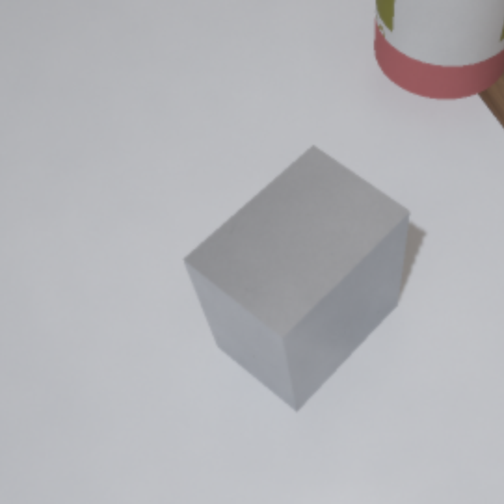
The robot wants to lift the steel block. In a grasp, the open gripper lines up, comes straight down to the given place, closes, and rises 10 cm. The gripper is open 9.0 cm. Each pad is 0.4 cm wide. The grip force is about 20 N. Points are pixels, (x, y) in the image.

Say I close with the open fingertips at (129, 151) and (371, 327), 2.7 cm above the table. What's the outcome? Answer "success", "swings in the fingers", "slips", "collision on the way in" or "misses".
success
